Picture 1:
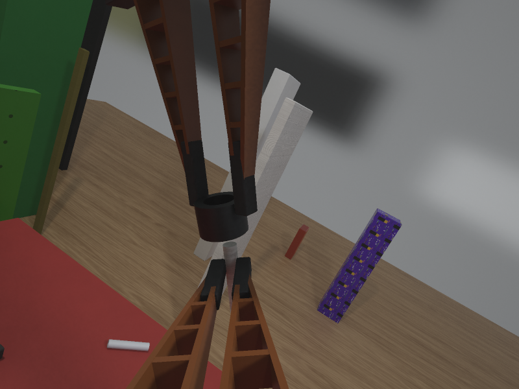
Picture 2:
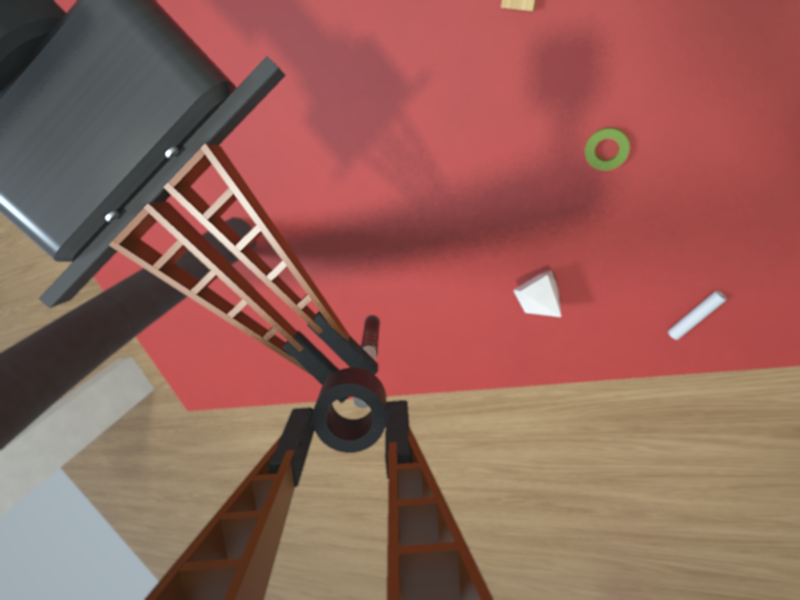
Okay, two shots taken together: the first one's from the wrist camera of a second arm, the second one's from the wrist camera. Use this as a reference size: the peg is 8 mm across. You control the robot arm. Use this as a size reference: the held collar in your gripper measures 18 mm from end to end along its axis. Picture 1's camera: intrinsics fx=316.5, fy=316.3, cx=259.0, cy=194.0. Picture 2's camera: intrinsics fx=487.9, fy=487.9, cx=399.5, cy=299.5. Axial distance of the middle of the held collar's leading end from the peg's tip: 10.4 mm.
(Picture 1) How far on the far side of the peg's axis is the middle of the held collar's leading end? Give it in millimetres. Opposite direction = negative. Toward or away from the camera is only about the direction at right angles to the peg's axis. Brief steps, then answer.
Picture 1: leading end at (224, 231), peg at (229, 244)
Picture 2: leading end at (353, 399), peg at (362, 399)
Let g be the gap along the axis, d the offset away from picture 1's camera, and s the offset to the right in picture 1
s ≈ -2.1 mm
In picture 1 it looks 7.3 mm out along the axis: 0.92 g + 0.4 d = 7.3
In picture 2 it looks -3.8 mm across the axis (right is positive): 0.85 d - 0.53 s = -3.8
Solving: g = 10.4 mm, d = -5.8 mm
Answer: -5.8

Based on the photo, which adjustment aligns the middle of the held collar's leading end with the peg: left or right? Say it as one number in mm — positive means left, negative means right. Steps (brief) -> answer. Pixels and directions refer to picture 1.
Leading end at (224, 231), peg at (229, 244)
Gap along the axis ≈ 10.4 mm
Pushed straight on, it lands at (226, 249)
Its miss has a component of 3.7 px left
Scale that way ≈ 1.8 px/mm
Offset = 3.7 / 1.8 = 2.1 mm
Answer: -2.1

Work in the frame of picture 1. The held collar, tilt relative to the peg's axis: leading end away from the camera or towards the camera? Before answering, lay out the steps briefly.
Leading end at (224, 231)
10 mm back along its center line: (221, 214)
If it were straight, that would be at (222, 213)
The difference has a component of 0.2 px towards the camera
At about 0.57 px/mm, that's 0.2 / 0.57 = 0.4 mm
Its back end leans asin(0.4 / 10) = 2° that way, so its leading end points away from the camera
Answer: away
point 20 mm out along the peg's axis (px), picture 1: (225, 210)
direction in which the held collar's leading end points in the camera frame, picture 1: [0.12, 0.95, 0.30]
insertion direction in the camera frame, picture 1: [0.08, 0.96, 0.26]
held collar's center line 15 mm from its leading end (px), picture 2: (350, 415)
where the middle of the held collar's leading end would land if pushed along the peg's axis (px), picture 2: (355, 387)

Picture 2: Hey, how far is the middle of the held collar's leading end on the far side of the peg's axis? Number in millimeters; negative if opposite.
-4.7

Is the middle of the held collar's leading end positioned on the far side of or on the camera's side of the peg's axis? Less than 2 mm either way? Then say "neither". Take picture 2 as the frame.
camera's side
